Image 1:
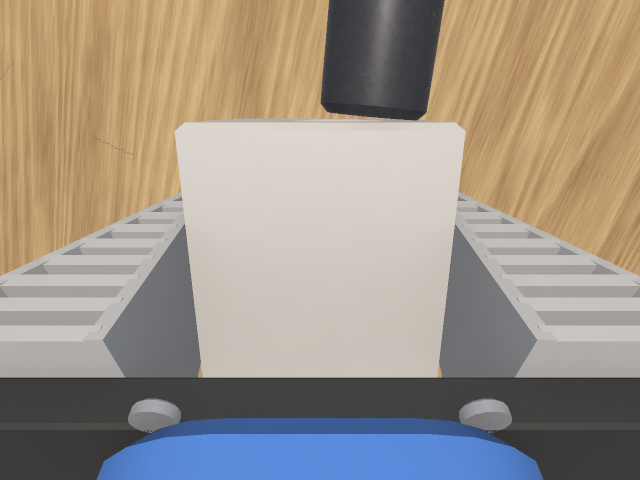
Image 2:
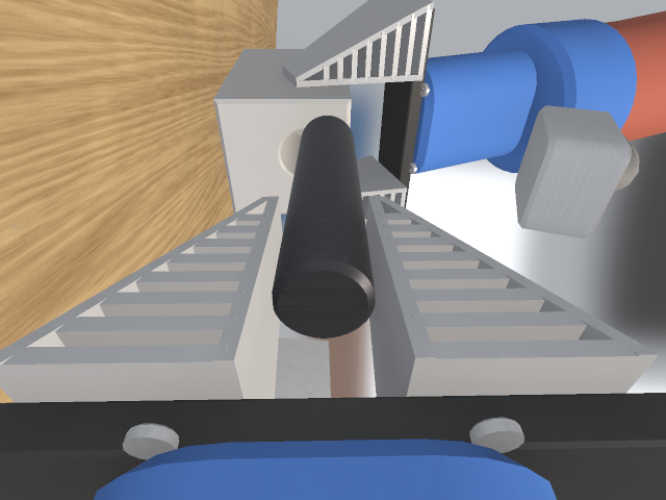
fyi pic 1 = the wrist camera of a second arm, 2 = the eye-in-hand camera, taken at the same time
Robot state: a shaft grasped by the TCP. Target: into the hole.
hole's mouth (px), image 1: (336, 120)
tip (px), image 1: (371, 116)
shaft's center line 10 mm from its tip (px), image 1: (379, 53)
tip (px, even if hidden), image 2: (327, 141)
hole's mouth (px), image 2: (306, 155)
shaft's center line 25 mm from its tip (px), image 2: (326, 169)
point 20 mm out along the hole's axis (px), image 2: (304, 184)
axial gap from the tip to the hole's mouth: 0.9 mm
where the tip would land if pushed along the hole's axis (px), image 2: (327, 140)
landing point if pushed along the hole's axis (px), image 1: (371, 121)

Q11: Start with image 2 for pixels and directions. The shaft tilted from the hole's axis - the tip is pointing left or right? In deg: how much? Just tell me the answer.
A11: 1° right

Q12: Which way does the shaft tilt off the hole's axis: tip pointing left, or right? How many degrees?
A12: 1° right

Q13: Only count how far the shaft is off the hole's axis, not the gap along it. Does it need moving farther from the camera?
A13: Yes.

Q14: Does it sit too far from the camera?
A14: No.

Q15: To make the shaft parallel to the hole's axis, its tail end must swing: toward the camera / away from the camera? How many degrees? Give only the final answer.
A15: 5° away

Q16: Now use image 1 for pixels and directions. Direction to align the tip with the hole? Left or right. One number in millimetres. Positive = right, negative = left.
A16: -6.5
